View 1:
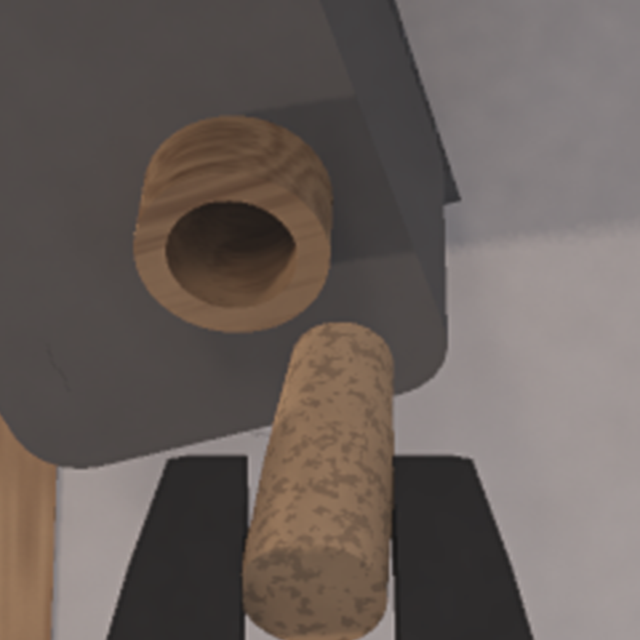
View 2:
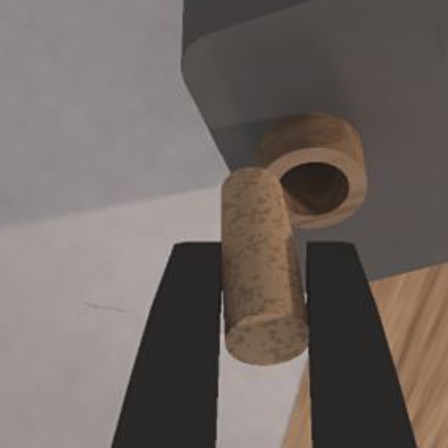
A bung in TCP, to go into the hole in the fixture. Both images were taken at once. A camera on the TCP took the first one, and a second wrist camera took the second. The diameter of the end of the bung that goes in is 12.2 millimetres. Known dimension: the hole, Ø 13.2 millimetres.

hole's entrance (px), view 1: (231, 256)
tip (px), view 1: (342, 362)
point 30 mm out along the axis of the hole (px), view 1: (208, 466)
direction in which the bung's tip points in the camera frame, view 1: [0.09, -0.71, 0.70]
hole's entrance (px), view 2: (312, 189)
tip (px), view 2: (250, 189)
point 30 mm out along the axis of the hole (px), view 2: (325, 317)
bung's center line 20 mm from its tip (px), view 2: (261, 279)
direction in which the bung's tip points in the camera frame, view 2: [-0.09, -0.77, 0.63]
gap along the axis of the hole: 7.4 mm
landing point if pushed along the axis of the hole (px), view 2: (249, 160)
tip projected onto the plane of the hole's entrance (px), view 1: (344, 315)
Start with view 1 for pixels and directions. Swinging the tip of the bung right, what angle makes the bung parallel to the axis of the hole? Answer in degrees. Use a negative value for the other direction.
-3.4
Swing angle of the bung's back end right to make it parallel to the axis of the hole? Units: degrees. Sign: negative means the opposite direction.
3.4
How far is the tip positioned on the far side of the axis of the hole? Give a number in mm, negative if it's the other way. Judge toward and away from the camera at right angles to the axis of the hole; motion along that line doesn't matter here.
6.4
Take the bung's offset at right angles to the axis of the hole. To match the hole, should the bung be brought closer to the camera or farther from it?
Closer
